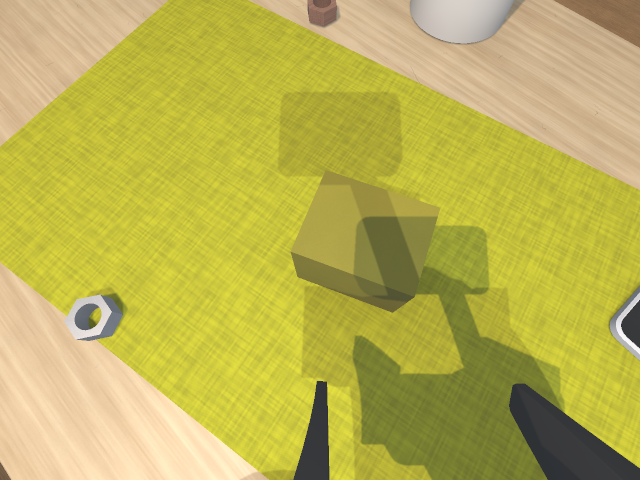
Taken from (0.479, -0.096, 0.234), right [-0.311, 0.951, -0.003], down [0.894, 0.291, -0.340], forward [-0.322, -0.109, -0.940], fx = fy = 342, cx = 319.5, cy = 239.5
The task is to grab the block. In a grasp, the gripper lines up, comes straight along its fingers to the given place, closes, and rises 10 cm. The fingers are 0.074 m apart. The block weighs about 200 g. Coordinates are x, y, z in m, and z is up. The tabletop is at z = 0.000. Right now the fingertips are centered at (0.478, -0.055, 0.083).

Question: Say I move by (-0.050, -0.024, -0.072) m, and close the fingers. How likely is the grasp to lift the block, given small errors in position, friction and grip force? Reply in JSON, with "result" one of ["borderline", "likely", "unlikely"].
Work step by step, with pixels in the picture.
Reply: Open fingertips: (313, 293) and (426, 294)
Their height above the table: 0.011 m
Way in: clear.
The fingers overlap it by 0.026 m from their tips.
They meet a corner or a slope.
That's too steep for friction to hold.
Answer: {"result": "unlikely"}
